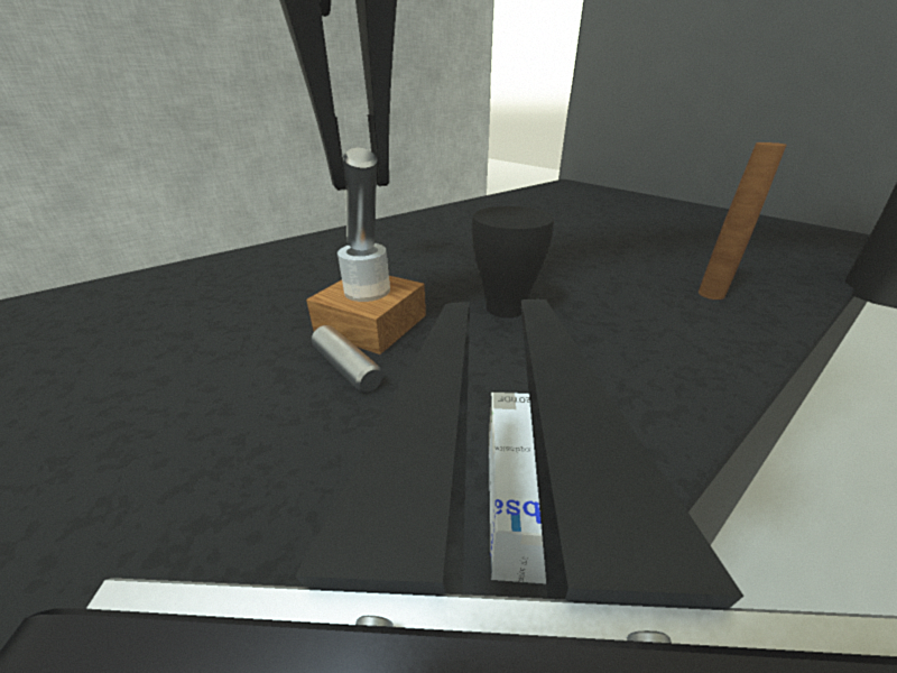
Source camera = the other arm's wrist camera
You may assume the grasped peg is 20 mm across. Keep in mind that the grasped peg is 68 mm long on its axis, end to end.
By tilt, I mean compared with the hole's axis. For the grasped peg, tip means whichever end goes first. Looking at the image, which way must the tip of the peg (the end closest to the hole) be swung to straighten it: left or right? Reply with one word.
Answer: right

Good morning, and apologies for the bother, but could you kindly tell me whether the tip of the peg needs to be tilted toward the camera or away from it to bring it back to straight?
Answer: Toward

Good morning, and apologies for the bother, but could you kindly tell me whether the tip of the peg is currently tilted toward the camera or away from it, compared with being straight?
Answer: Away

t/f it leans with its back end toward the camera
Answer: true
